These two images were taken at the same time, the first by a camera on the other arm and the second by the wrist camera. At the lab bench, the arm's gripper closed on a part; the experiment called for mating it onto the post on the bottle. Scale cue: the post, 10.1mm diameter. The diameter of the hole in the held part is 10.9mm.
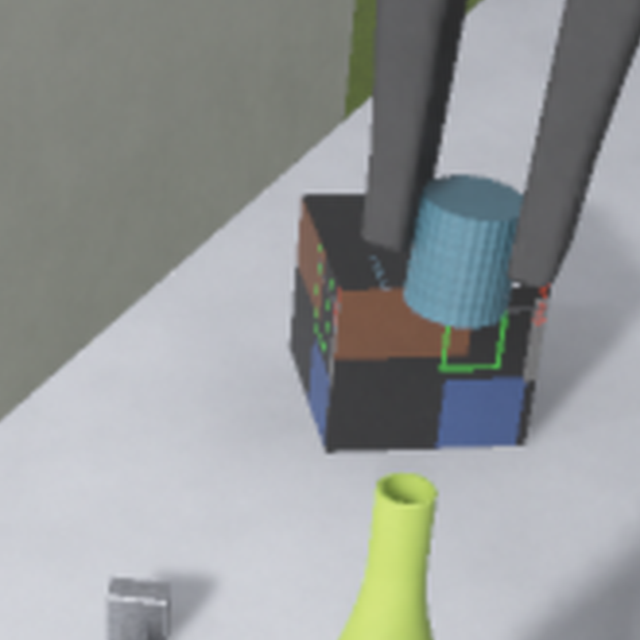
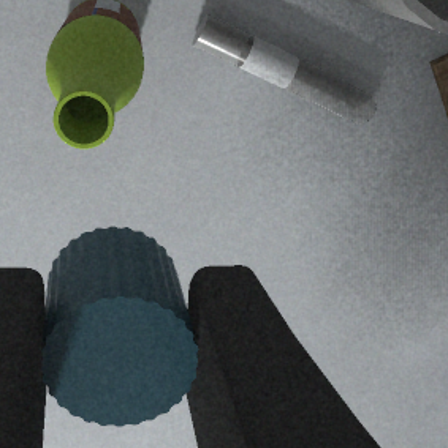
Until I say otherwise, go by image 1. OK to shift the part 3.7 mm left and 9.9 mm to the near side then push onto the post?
No. That move goes the wrong way. Swing the part's tail end 3° left, pivoting on its leading end. Shift the part 3.7 mm left and 9.9 mm to the far side. Then push it straight on.
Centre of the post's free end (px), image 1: (406, 489)
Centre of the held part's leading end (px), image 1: (455, 302)
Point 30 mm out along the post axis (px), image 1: (426, 329)
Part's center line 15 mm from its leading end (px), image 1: (473, 210)
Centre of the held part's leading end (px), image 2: (112, 285)
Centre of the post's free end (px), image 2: (83, 120)
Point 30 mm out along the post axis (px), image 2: (70, 181)
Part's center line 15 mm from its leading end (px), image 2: (118, 354)
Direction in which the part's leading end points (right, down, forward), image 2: [-0.03, -0.20, 0.98]
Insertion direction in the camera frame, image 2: [0.03, -0.22, 0.98]
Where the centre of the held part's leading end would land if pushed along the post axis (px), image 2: (116, 172)
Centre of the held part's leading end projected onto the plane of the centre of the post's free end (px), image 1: (425, 527)

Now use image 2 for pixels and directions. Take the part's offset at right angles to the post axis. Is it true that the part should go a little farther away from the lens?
No

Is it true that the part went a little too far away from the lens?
Yes

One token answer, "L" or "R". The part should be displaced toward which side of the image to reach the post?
L
